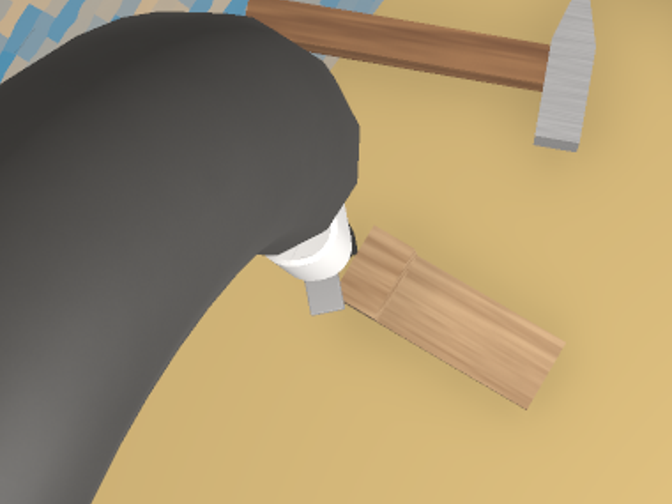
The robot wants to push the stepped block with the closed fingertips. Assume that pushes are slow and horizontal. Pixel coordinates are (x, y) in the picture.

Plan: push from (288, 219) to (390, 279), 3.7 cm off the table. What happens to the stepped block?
It slides along with almost no turn.
